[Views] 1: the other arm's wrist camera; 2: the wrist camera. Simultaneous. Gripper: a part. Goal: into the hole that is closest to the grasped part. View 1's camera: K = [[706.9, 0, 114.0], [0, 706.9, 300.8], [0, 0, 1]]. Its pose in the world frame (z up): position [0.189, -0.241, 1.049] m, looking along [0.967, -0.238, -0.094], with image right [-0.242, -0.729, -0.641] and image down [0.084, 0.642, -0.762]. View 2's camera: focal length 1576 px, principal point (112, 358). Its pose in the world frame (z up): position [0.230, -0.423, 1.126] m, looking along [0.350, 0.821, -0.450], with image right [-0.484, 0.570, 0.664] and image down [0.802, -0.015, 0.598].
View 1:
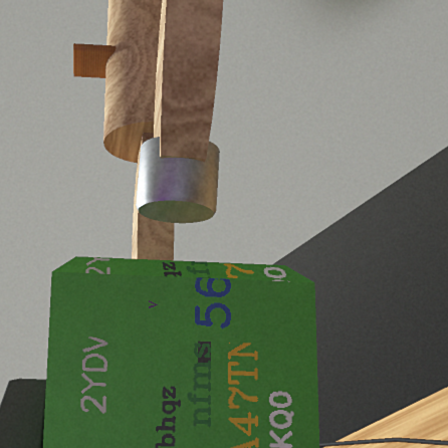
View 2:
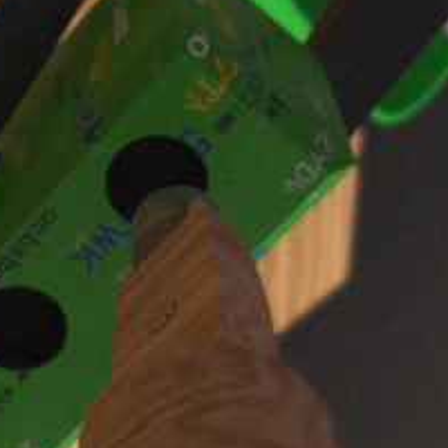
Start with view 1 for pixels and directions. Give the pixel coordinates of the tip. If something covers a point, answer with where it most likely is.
(175, 212)
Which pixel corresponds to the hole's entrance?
(189, 289)
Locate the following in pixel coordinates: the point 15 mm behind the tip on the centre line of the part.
(183, 105)
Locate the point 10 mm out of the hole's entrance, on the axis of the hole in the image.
(190, 215)
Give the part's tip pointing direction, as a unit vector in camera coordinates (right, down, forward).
[-0.08, 0.98, -0.17]
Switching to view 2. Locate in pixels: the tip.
(178, 228)
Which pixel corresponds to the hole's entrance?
(156, 183)
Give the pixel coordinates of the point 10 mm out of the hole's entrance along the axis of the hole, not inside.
(160, 221)
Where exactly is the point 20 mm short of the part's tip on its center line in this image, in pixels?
(187, 308)
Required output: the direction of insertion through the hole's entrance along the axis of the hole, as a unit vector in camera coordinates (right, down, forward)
[-0.02, -0.52, 0.85]
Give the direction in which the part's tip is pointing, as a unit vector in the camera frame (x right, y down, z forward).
[-0.01, -0.47, 0.89]
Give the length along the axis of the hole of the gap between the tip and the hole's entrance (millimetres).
10.1
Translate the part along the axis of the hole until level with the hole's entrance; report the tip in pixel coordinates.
(173, 189)
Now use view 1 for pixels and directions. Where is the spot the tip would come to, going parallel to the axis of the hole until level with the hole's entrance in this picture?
(174, 287)
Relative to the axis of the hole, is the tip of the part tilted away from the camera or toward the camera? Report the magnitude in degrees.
2° away
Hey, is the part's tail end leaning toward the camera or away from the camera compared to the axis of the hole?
Toward
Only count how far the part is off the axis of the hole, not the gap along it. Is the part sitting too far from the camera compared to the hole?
No
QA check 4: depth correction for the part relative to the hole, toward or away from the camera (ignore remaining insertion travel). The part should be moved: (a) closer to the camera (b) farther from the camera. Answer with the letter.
b
